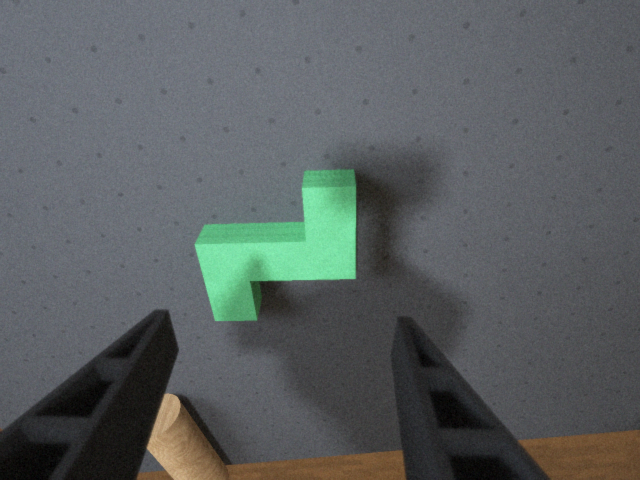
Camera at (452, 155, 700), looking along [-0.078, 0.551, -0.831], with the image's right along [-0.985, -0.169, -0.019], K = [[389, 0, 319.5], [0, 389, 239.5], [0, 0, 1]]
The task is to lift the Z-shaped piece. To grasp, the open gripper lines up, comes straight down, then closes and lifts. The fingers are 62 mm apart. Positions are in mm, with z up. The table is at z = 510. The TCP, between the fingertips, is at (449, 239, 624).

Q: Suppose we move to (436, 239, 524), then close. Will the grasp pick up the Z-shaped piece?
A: Yes

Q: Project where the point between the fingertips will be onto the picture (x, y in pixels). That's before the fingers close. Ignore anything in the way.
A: (329, 186)

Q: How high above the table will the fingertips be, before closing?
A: 14 mm

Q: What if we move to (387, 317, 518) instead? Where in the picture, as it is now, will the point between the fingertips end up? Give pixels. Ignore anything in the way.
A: (382, 304)

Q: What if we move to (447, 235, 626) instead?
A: (295, 328)

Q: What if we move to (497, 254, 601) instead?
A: (145, 294)

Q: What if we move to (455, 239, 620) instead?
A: (265, 320)

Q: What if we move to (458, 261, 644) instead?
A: (236, 442)

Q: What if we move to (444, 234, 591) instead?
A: (311, 254)

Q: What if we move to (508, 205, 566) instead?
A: (142, 117)
